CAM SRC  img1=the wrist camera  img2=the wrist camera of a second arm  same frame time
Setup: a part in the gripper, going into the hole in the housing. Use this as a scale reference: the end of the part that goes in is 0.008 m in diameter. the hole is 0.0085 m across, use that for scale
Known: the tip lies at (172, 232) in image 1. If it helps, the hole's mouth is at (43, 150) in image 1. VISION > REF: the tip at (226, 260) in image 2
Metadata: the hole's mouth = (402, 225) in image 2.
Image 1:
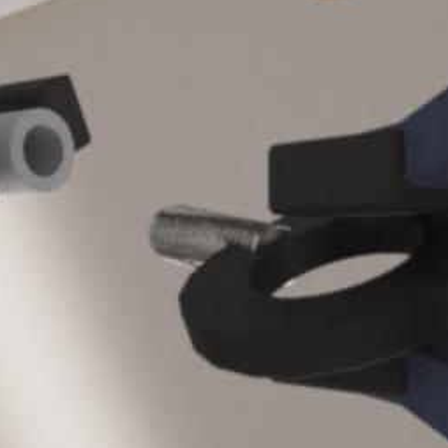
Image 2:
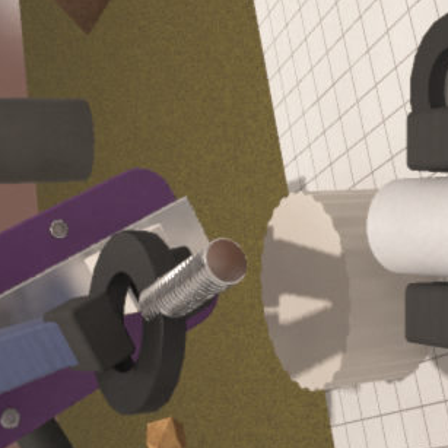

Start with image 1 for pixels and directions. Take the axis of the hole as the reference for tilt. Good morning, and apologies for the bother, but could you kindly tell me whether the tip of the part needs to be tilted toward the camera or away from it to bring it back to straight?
Toward

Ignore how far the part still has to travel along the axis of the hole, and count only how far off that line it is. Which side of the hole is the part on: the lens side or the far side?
the lens side

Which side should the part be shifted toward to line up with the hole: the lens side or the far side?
the far side

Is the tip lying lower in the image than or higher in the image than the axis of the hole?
Lower

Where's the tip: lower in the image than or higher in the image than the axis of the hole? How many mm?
Lower, 13.1 mm

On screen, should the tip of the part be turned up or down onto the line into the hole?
down
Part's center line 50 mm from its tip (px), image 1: (419, 294)
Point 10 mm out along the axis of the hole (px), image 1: (87, 146)
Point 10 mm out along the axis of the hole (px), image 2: (355, 224)
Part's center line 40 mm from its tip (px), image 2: (127, 324)
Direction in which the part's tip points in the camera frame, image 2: [0.54, -0.37, -0.76]
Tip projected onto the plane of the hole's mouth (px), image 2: (337, 270)
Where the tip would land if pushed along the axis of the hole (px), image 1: (42, 233)
